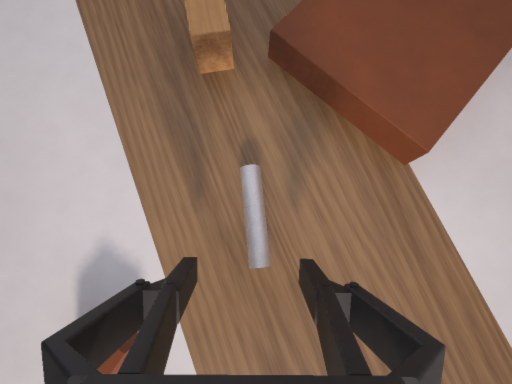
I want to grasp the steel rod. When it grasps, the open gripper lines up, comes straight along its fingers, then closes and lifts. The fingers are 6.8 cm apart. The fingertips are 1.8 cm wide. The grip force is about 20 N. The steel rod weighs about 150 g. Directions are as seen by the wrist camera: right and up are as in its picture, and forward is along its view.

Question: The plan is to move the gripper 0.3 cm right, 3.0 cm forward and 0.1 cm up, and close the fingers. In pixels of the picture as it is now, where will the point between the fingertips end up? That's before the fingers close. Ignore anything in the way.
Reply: [253, 257]

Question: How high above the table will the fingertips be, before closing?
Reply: 0.8 cm

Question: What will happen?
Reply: It's held firmly, and lifts cleanly.

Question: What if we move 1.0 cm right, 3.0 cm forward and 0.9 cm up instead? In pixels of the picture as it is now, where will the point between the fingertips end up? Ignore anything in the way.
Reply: [262, 247]

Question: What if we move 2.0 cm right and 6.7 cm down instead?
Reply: [279, 370]

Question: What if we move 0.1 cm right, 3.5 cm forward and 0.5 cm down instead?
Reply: [251, 264]
